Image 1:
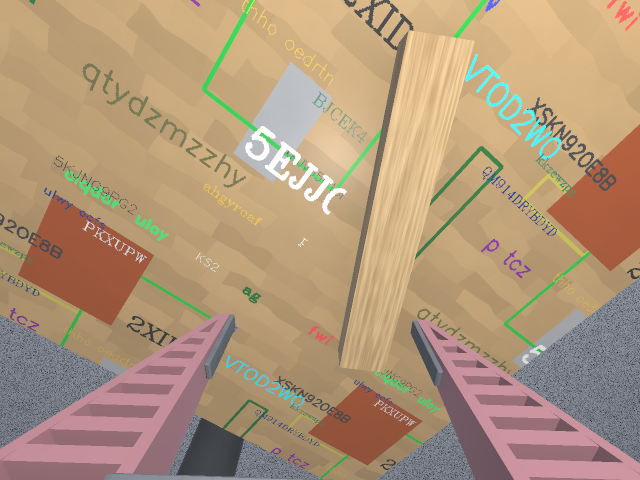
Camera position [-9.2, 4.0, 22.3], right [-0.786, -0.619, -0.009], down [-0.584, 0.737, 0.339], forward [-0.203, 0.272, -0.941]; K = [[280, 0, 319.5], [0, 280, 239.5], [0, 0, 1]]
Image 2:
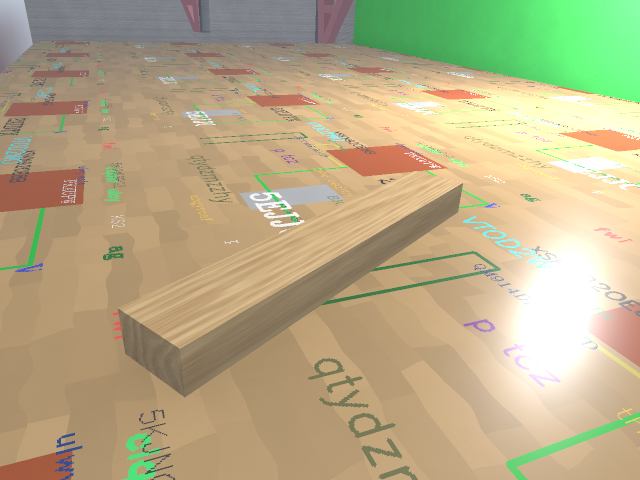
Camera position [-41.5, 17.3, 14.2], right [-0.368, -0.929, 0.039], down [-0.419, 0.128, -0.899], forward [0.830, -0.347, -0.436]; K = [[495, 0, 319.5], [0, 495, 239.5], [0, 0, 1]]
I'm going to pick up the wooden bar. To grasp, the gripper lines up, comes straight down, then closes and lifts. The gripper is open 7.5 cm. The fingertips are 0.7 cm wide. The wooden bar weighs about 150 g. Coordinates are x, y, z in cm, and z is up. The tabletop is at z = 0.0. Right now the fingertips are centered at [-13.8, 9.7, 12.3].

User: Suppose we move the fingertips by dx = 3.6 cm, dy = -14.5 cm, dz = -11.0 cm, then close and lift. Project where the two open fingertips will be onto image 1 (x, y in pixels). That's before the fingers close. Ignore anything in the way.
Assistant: [361, 31] and [480, 35]

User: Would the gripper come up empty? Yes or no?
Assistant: Yes

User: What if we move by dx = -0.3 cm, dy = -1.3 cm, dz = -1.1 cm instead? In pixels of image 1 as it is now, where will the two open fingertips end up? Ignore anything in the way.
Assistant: [264, 289] and [429, 295]
